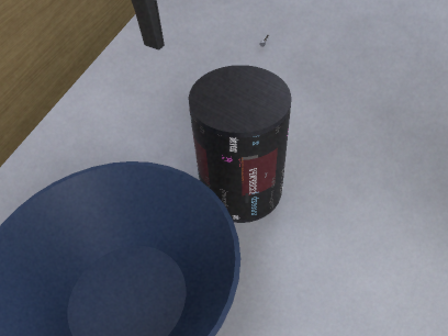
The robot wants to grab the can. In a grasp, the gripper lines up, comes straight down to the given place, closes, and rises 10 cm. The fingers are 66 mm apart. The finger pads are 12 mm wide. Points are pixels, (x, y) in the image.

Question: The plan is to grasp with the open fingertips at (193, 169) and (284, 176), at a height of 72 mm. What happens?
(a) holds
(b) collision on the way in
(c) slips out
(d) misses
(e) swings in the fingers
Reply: c
